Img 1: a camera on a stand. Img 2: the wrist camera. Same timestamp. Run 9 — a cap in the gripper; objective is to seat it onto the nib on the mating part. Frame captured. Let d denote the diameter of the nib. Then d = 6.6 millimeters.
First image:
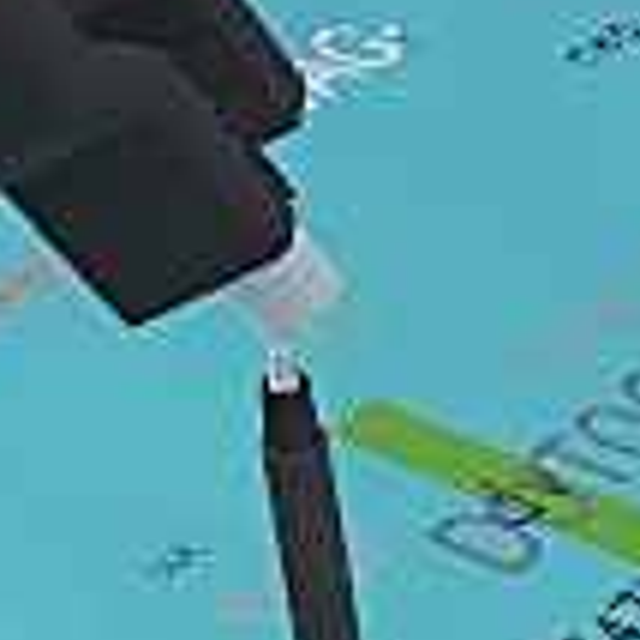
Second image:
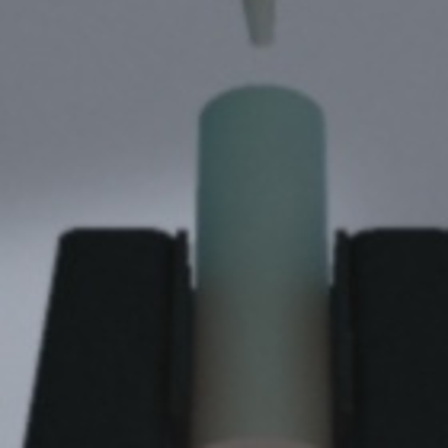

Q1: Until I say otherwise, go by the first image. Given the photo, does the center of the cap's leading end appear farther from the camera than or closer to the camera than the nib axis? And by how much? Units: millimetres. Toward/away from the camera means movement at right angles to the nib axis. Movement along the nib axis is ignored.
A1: 1 mm closer

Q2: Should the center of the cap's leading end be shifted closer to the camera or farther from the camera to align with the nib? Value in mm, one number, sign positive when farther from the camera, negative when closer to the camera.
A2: 1

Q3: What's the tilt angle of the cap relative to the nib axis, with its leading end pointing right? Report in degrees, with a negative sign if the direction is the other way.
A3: 26
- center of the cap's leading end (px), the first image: (298, 305)
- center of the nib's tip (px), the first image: (277, 348)
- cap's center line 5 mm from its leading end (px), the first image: (274, 277)
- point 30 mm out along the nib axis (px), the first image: (240, 134)
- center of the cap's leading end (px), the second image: (261, 120)
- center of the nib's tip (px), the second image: (262, 44)
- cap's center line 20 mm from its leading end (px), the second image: (261, 315)
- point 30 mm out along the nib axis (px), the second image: (291, 381)
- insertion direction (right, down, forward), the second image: [-0.08, -0.99, 0.13]
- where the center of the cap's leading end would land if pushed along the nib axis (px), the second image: (256, 53)
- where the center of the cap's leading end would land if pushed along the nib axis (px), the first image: (305, 349)

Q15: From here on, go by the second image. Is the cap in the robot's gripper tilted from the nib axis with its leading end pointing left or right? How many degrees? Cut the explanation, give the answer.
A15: 4° right

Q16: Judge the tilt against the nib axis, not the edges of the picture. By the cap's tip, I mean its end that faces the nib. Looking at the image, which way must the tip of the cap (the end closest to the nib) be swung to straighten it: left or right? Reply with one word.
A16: left
